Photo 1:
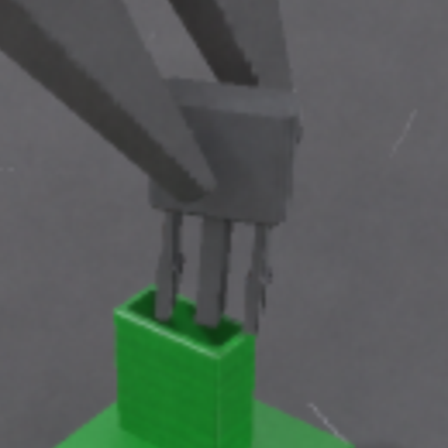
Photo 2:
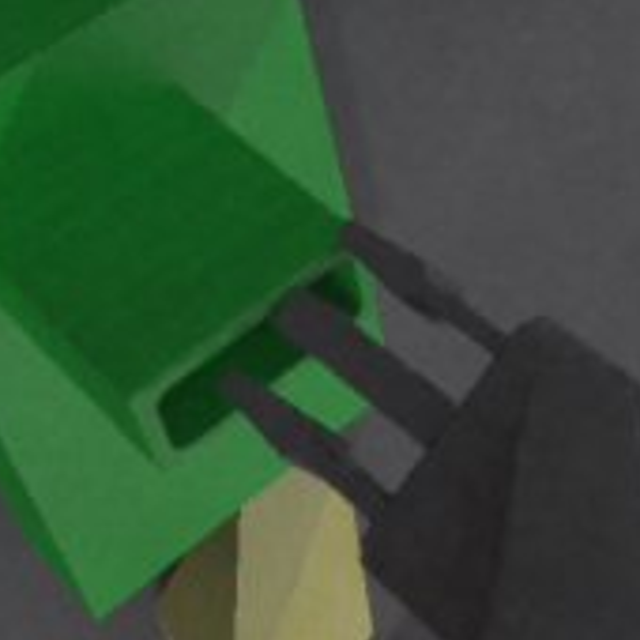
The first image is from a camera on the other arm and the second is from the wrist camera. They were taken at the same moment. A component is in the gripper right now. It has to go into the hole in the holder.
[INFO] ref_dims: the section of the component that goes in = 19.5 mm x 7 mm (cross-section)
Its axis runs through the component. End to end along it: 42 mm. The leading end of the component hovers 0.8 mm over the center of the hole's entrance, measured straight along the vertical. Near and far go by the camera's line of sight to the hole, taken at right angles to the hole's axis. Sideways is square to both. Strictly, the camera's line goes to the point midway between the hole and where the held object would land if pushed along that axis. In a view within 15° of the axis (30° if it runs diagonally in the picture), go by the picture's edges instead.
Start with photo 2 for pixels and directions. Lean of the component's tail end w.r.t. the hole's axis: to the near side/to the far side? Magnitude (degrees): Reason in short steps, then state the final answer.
If it were straight, the component would be seen about 55° from end-on
It's seen about 49° from end-on
Its tail end leans 55 - 49 = 6° to the near side, so its tip points to the far side
Answer: Near side, 6°
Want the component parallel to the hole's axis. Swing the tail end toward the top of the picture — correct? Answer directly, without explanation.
No
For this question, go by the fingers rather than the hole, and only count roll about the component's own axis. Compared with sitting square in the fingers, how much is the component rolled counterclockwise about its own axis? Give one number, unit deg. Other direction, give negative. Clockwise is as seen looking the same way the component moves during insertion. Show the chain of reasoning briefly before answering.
Across its tip, its midline runs from [241, 400] to [368, 232]
Square in the fingers, that would run from [219, 369] to [387, 265]
So it's rolled about 31° counterclockwise
Answer: 31
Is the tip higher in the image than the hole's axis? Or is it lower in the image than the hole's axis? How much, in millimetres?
Higher, 4.7 mm
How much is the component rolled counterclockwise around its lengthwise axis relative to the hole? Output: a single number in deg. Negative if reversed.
25
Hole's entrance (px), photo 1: [184, 318]
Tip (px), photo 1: [210, 317]
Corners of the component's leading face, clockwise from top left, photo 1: [166, 300], [262, 316], [255, 335], [156, 319]
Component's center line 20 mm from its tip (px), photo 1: [218, 215]
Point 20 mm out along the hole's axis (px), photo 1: [183, 221]
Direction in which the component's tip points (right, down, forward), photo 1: [-0.02, 0.83, 0.56]
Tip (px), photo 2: [305, 315]
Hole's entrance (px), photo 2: [264, 354]
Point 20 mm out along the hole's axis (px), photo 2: [417, 494]
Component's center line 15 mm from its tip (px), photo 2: [415, 405]
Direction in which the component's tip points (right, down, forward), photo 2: [-0.68, -0.41, 0.61]
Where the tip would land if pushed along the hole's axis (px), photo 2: [299, 310]
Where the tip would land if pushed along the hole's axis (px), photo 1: [210, 321]
